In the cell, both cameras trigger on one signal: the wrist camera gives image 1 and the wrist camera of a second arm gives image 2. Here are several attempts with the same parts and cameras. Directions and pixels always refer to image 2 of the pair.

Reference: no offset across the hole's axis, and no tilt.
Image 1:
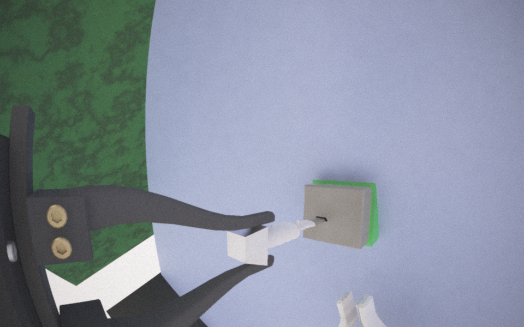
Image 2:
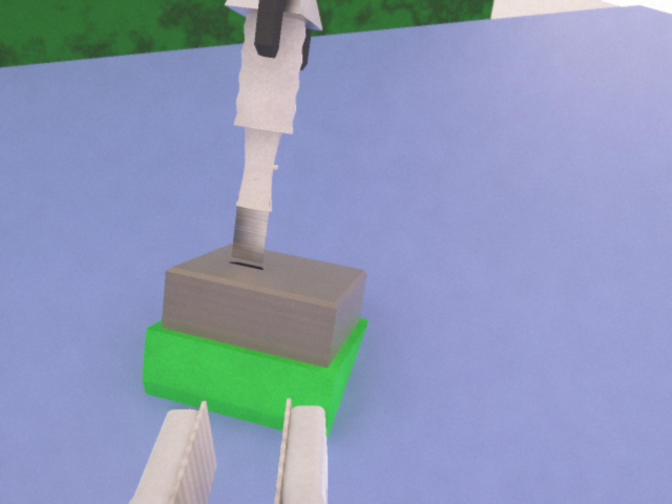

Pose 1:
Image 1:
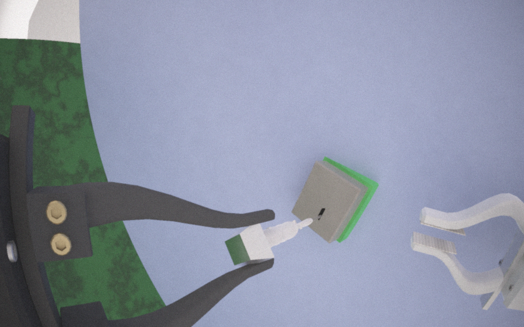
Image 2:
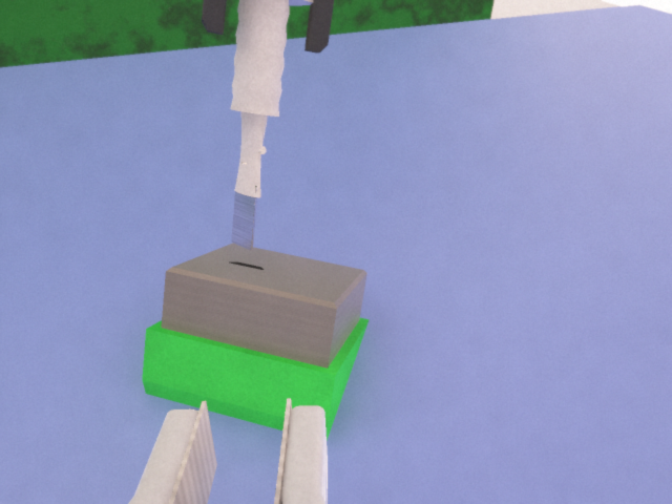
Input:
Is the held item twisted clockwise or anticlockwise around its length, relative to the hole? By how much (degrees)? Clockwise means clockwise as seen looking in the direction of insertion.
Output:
32° clockwise
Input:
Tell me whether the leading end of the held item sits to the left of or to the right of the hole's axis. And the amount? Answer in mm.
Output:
1.7 mm left
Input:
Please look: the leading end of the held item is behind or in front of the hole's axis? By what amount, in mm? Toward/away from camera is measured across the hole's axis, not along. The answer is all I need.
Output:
0.7 mm in front
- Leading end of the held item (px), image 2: (243, 245)
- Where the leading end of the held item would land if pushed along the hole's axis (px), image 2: (240, 265)
